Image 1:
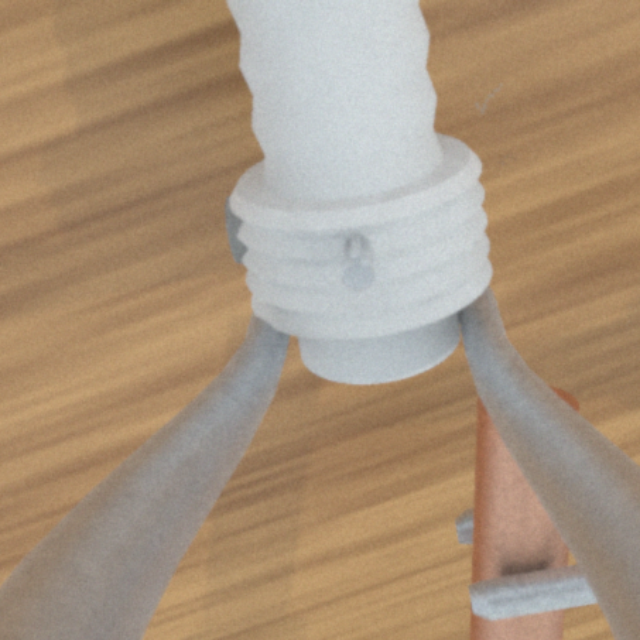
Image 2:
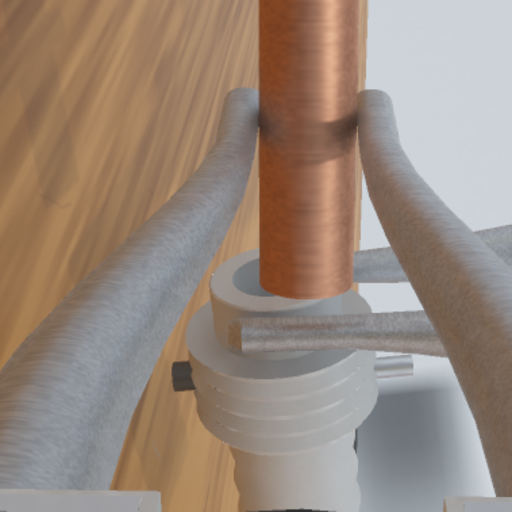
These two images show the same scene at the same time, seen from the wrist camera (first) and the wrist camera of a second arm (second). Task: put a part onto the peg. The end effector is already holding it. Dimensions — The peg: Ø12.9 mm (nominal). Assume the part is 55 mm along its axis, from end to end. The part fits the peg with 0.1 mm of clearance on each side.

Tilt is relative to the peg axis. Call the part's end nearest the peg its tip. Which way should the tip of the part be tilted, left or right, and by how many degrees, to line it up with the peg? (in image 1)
Left, 7 degrees
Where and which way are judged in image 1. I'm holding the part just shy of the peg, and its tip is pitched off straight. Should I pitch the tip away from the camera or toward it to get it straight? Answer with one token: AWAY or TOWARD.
TOWARD
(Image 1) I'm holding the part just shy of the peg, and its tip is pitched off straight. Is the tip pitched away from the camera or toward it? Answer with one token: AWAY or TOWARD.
AWAY
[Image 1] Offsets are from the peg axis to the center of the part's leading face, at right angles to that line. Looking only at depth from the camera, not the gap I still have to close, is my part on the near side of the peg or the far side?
It's on the far side.
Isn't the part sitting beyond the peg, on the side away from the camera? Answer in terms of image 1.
Yes
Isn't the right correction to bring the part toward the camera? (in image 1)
Yes
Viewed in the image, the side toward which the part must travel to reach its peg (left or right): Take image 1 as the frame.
Right
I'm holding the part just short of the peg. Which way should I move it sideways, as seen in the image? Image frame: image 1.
Right.
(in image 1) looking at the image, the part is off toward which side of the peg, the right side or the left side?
the left side
